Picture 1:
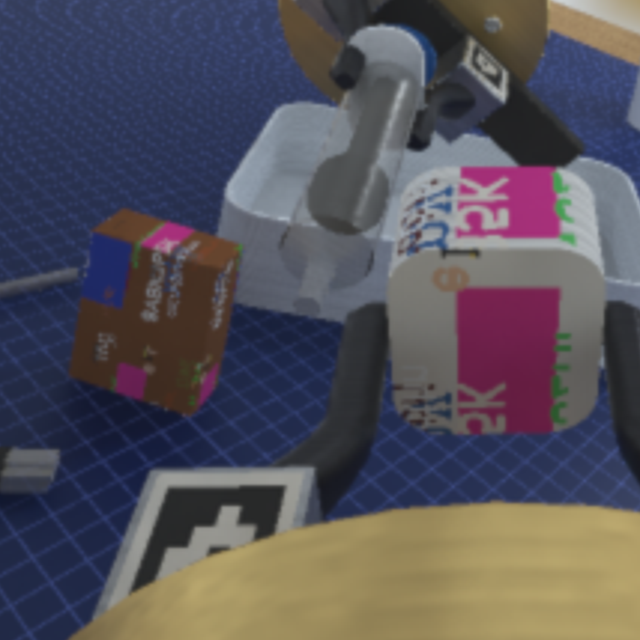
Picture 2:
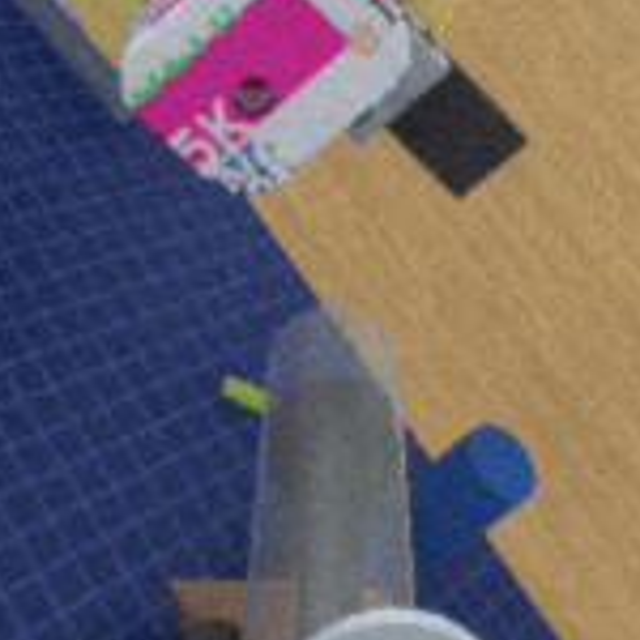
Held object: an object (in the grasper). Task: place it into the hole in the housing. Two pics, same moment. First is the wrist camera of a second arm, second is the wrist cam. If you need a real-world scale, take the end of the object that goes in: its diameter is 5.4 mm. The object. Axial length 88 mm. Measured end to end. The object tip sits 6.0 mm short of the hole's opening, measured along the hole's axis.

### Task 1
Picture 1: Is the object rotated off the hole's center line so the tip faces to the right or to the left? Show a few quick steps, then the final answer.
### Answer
Tip at (307, 306)
50 mm back along its center line: (367, 141)
If it were straight, that would be at (353, 132)
The difference has a component of 14.6 px to the right
At about 4.52 px/mm, that's 14.6 / 4.52 = 3.2 mm
Its rear end leans asin(3.2 / 50) = 4° that way, so its tip points to the left
Answer: Left
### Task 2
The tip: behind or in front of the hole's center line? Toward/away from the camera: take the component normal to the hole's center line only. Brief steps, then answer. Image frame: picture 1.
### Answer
Picture 1: tip at (307, 306), hole at (484, 275)
Picture 2: tip at (335, 306), hole at (254, 97)
Let g be the gap along the axis, d the offset away from picture 1's camera, and s the offset to the right in picture 1
s ≈ -27.9 mm
In picture 1 it looks -5.3 mm out along the axis: 0.71 g - 0.7 d - 0.1 s = -5.3
In picture 2 it looks 30.6 mm out along the axis: 0.4 g + 0.73 d - 0.56 s = 30.6
Solving: g = 5.7 mm, d = 17.4 mm
Answer: Behind
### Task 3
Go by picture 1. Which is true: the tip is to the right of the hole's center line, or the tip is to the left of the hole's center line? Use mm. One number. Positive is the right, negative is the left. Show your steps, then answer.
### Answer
Tip at (307, 306), hole at (484, 275)
Gap along the axis ≈ 6.0 mm
Pushed straight in, it lands at (300, 335)
Its miss has a component of 173.3 px to the left
Scale that way ≈ 6.22 px/mm
Offset = 173.3 / 6.22 = 27.9 mm
Answer: -27.9
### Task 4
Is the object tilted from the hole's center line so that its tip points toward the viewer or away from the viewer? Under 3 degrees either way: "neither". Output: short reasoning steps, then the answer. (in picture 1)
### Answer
Tip at (307, 306)
50 mm back along its center line: (367, 141)
If it were straight, that would be at (353, 132)
The difference has a component of 6.5 px away from the viewer
At about 3.62 px/mm, that's 6.5 / 3.62 = 1.8 mm
Its rear end leans asin(1.8 / 50) = 2° that way, so its tip points toward the viewer
Answer: neither
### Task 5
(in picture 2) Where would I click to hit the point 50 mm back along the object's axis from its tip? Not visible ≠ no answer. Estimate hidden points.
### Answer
(330, 559)
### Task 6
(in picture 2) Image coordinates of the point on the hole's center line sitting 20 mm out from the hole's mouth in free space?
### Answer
(254, 162)
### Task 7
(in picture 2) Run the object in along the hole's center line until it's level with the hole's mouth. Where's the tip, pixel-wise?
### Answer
(332, 284)
